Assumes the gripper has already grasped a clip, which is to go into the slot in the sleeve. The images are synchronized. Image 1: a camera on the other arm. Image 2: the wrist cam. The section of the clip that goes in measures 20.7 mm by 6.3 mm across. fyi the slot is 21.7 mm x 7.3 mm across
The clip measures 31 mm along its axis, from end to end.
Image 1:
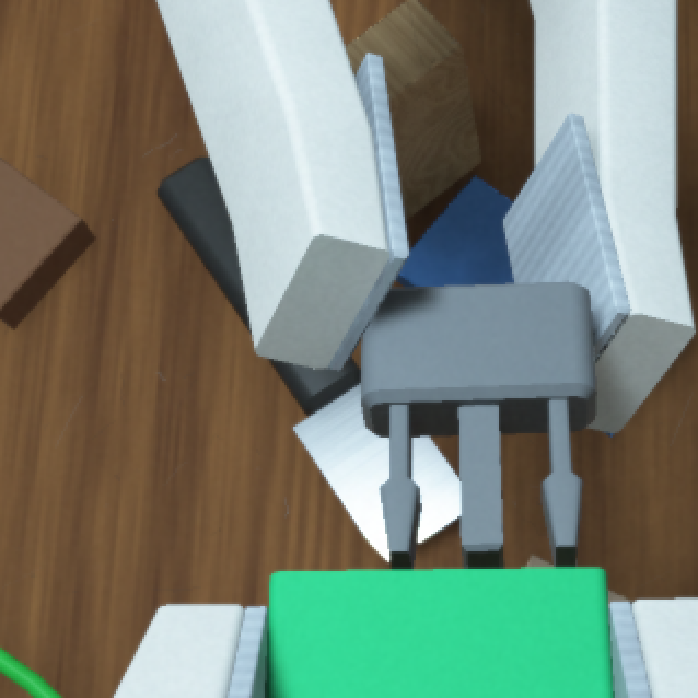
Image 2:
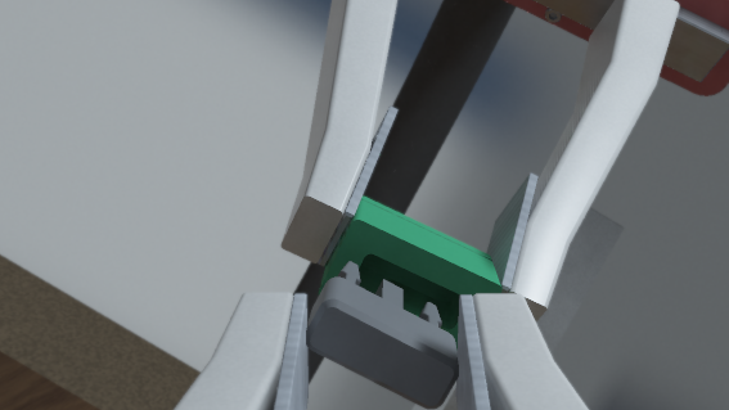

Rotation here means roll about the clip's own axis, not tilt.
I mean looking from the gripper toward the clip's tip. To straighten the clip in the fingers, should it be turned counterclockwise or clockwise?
Counterclockwise
